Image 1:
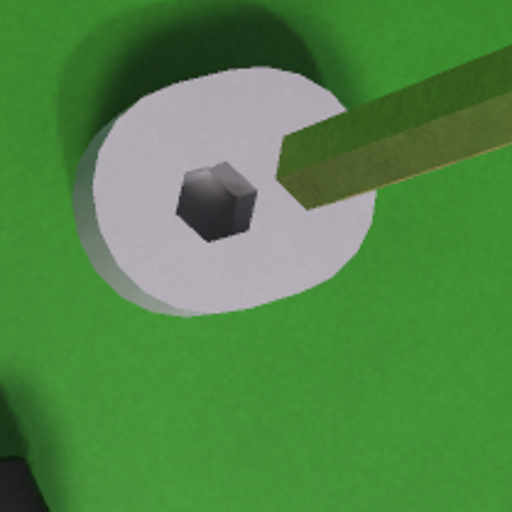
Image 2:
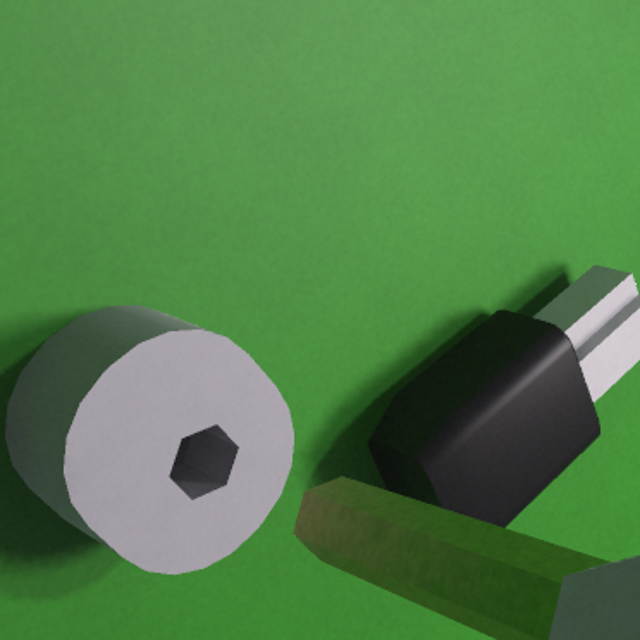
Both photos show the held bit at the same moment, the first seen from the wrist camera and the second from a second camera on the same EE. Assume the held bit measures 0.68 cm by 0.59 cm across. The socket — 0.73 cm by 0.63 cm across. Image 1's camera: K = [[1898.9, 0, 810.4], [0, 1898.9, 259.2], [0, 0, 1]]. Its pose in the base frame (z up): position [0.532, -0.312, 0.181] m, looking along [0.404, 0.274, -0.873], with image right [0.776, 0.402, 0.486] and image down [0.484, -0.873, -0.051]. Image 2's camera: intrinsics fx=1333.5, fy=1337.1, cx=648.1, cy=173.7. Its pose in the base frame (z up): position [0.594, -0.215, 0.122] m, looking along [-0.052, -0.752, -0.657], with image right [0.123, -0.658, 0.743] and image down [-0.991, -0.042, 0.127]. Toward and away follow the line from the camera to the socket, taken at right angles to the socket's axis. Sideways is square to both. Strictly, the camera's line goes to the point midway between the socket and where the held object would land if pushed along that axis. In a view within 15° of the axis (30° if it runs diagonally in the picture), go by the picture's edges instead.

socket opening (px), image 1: (217, 201)
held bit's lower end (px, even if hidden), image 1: (311, 169)
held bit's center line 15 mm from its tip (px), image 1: (412, 132)
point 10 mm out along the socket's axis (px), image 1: (243, 192)
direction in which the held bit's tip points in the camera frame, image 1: [-0.67, 0.14, 0.73]
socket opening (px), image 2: (204, 462)
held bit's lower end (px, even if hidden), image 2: (329, 517)
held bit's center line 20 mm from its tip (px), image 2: (450, 563)
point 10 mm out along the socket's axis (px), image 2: (263, 492)
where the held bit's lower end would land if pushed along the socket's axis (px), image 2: (188, 445)
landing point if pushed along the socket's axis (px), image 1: (245, 193)
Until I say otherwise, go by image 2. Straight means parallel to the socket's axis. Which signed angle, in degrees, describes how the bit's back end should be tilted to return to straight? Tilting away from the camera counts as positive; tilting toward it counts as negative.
+14.1°
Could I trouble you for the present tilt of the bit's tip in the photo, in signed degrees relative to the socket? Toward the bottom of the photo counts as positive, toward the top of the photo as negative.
+2.5°
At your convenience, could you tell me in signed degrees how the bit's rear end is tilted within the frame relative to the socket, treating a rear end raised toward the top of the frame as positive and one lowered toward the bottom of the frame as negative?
+2.5°
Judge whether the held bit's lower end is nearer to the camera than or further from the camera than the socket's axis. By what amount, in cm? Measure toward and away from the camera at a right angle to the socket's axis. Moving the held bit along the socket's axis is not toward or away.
0.25 cm nearer
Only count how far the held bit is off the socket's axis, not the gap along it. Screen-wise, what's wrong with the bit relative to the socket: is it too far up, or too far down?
It's too far up on the screen.
